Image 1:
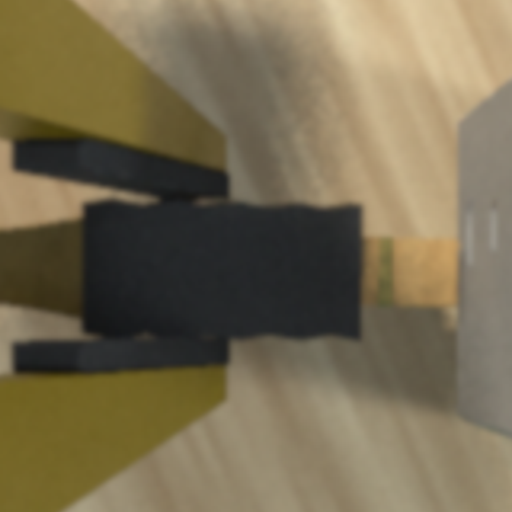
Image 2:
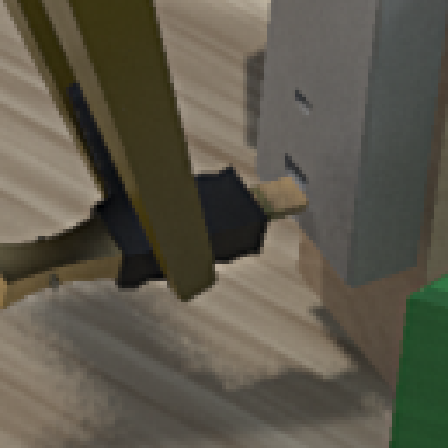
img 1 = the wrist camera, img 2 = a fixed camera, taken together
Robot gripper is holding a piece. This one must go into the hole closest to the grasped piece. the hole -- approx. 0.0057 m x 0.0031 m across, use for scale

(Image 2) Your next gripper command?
Swing the piece's tail end 3° toward the bottom of the picture and 3° away from the viewer, pivoting on its tip. Roll it 5° anticlockwise, as seen from its tail end. Move the piece 2.8 mm toward the top of the picture and 0.9 mm away from the viewer. Then guide it straight in.
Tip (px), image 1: (454, 272)
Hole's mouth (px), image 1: (469, 236)
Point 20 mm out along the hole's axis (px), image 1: (199, 233)
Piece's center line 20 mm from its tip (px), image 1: (186, 268)
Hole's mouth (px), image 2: (295, 174)
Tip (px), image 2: (298, 196)
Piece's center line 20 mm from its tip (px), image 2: (159, 233)
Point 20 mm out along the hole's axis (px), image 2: (155, 220)
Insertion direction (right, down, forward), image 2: [0.89, -0.28, 0.36]
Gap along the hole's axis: 1.0 mm
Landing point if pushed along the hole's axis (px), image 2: (305, 194)
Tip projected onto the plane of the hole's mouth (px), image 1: (467, 272)
